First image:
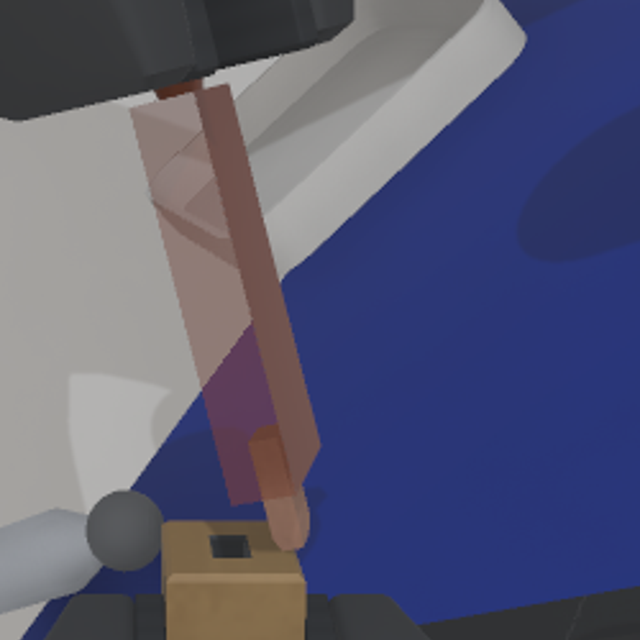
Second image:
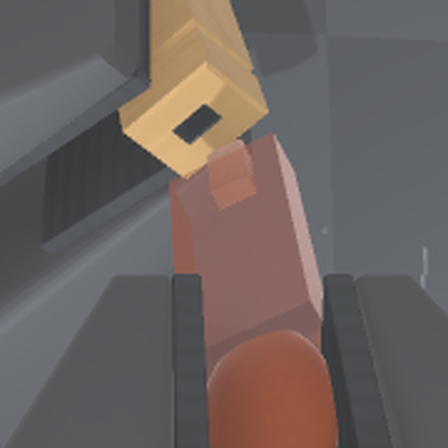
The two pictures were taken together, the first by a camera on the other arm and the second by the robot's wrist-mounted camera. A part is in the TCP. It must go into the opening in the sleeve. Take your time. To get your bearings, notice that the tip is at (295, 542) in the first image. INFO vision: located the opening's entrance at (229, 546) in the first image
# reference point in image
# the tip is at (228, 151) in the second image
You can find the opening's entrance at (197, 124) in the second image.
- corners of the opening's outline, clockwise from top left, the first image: (211, 536), (244, 536), (249, 556), (214, 556)
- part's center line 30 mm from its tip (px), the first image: (187, 117)
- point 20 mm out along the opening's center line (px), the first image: (232, 258)
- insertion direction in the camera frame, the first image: [0.00, 0.99, 0.11]
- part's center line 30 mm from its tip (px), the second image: (255, 340)
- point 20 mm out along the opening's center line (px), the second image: (240, 279)
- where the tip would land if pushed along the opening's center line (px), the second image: (227, 149)
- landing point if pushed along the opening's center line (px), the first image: (295, 546)
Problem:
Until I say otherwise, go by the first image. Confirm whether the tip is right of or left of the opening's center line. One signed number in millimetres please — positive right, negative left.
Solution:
+4
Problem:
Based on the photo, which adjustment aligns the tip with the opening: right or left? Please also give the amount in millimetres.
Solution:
left, 4 mm
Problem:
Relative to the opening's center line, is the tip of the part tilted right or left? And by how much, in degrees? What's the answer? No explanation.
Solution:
right, 15°
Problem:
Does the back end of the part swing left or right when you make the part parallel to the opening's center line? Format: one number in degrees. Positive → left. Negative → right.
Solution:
-15
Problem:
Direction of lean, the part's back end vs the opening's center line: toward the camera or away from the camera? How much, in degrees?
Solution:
away, 2°
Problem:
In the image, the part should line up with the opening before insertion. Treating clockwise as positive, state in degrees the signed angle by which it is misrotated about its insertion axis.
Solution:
+17°
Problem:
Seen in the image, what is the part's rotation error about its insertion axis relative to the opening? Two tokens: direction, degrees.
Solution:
clockwise 17
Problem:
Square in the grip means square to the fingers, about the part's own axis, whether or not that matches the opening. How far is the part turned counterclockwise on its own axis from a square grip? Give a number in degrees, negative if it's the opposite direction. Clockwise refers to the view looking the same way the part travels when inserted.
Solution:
+28
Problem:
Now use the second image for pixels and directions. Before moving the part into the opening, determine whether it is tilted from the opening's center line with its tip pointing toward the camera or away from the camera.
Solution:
away
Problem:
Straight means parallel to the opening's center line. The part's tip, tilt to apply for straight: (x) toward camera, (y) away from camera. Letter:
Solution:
x
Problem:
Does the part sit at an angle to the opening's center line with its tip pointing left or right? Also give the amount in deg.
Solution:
right, 4°
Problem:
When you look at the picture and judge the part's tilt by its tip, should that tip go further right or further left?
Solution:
The tip should go further left.
